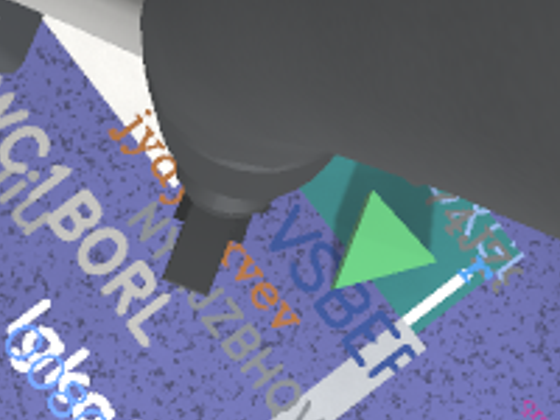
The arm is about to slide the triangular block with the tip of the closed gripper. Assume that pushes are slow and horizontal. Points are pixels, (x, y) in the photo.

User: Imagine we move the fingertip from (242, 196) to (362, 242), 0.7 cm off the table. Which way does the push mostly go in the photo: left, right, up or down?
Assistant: right

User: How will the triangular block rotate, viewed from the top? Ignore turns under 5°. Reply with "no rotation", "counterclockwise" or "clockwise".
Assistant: no rotation
